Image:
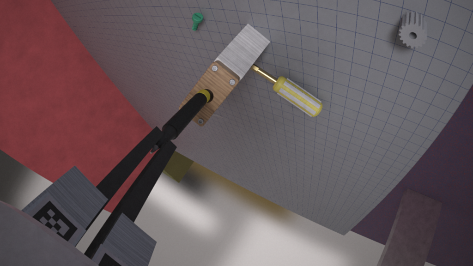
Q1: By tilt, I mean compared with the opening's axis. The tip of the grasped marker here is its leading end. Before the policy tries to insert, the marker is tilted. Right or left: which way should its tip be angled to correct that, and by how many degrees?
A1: Left, 11 degrees
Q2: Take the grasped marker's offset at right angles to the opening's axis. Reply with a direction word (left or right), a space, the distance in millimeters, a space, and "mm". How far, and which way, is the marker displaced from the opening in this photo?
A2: left 2 mm
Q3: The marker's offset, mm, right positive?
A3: -2 mm
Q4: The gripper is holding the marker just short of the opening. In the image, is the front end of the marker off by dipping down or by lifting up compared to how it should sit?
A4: up
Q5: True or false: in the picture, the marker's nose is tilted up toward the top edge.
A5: True
